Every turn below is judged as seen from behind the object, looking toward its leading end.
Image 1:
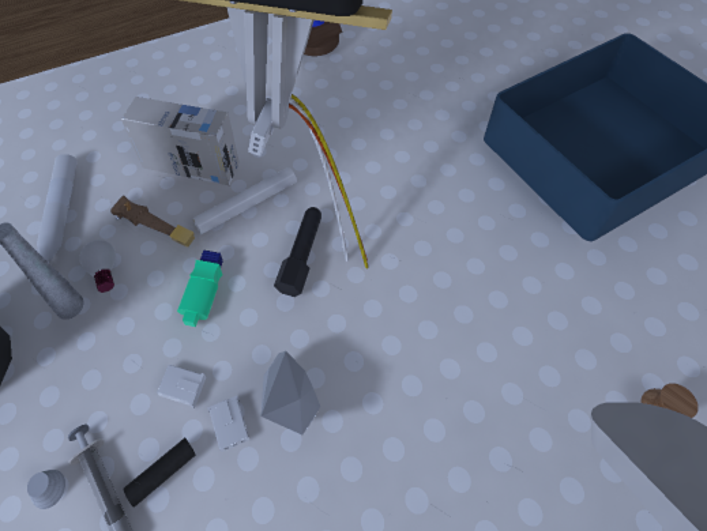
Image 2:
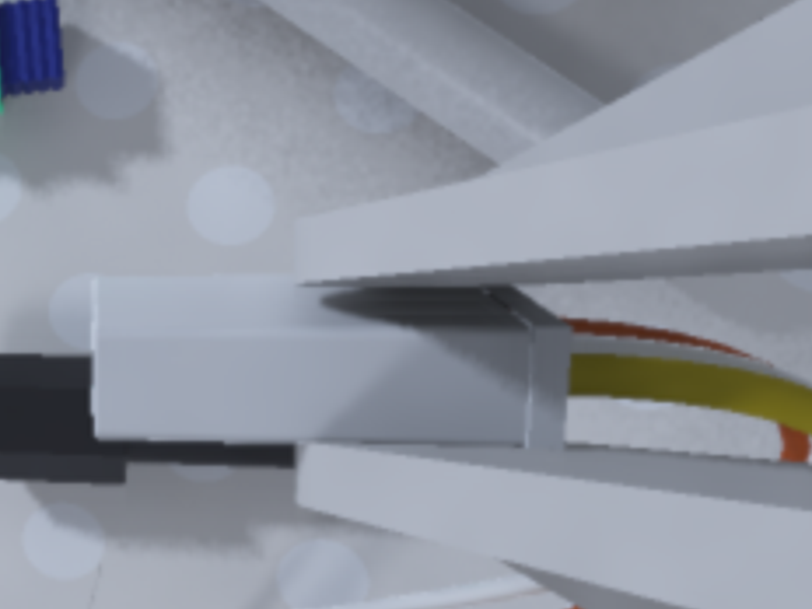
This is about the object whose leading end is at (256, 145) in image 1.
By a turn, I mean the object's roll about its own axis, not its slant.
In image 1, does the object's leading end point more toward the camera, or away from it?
Toward
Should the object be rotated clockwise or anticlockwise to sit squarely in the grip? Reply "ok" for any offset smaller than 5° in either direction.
Clockwise
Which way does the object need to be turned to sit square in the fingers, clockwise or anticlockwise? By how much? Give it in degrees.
Clockwise, 13°
